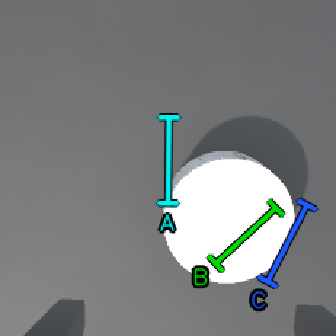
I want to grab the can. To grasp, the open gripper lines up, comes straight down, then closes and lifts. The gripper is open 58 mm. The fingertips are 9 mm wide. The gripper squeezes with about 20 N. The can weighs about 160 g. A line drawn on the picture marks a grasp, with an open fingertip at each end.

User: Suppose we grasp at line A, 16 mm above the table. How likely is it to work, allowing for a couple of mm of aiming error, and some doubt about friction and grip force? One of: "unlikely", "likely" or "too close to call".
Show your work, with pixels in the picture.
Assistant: Open fingertips: (168, 203) and (168, 117)
Way in: a finger hits the can at (173, 218).
Answer: unlikely
